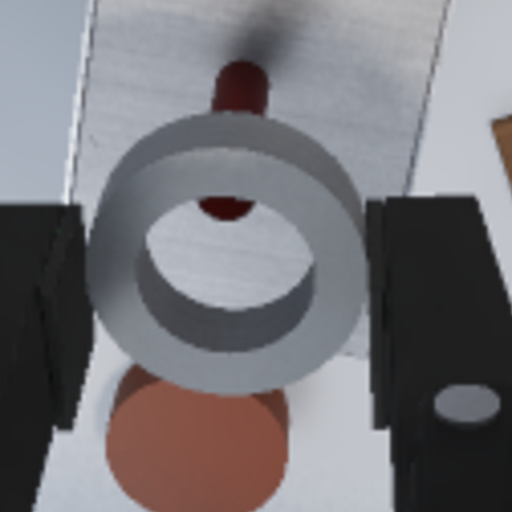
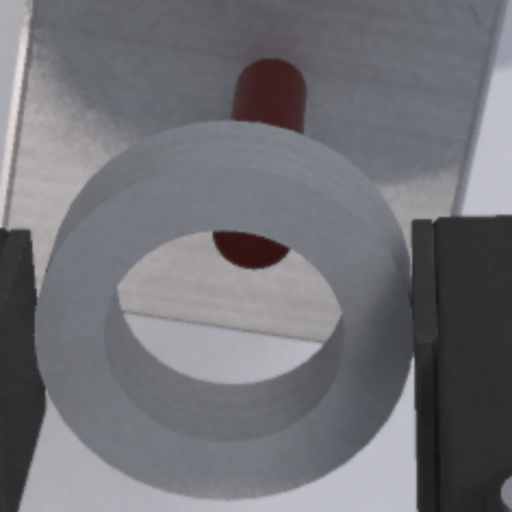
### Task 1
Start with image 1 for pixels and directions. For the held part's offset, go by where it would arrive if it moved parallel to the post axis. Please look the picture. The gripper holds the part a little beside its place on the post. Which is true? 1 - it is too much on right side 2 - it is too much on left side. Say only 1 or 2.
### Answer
1
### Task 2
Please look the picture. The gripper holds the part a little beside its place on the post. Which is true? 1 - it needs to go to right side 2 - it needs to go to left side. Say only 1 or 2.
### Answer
2
